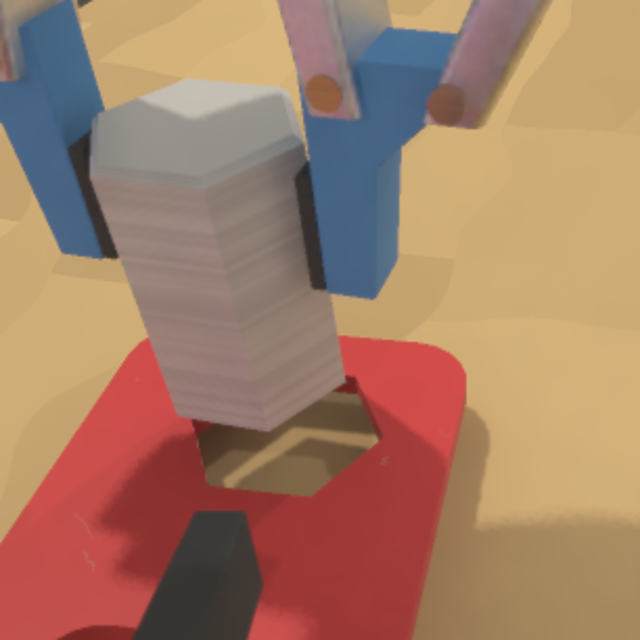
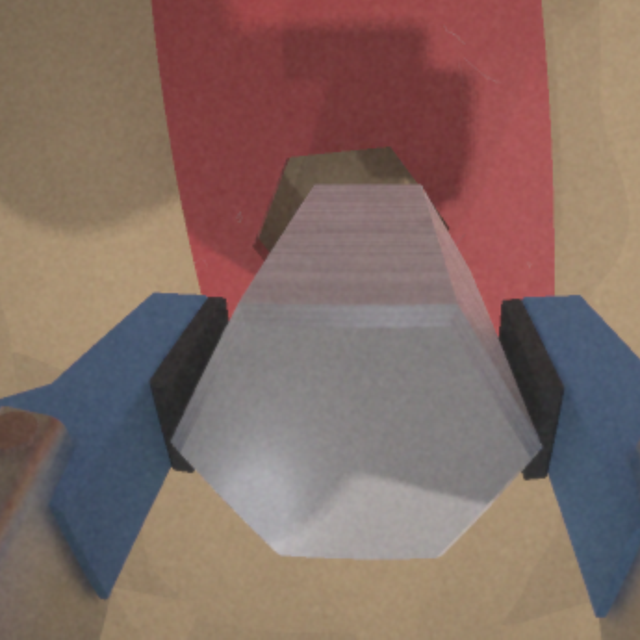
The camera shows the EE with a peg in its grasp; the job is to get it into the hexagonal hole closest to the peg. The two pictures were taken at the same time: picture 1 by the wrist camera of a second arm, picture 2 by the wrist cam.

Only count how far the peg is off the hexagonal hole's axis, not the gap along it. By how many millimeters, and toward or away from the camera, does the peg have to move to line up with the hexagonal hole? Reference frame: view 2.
0.8 mm toward the camera.

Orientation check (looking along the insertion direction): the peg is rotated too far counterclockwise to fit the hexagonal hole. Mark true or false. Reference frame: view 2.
False

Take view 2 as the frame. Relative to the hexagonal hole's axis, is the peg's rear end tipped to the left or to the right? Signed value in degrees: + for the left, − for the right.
0

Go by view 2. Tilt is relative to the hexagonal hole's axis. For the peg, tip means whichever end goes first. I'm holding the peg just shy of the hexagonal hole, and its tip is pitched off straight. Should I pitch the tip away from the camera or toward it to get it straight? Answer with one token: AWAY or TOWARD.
TOWARD

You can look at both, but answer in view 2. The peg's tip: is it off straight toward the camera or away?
Away, by 2°.
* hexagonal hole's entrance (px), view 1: (286, 427)
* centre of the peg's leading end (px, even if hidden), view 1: (259, 373)
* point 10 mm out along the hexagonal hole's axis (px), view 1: (277, 385)
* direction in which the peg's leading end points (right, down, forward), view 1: [0.02, 0.71, 0.71]
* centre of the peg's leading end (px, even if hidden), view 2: (368, 269)
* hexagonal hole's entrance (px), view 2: (349, 238)
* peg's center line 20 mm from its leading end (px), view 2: (363, 324)
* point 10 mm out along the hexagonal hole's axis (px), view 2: (344, 258)
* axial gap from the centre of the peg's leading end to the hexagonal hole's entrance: 10.8 mm
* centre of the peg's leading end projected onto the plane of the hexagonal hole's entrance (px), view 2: (371, 246)
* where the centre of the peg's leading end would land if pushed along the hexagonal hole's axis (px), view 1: (269, 418)

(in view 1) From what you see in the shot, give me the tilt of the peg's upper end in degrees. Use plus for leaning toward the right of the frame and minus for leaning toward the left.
-2°

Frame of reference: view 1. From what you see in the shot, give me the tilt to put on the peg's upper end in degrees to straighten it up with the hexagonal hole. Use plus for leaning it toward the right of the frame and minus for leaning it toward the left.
2°
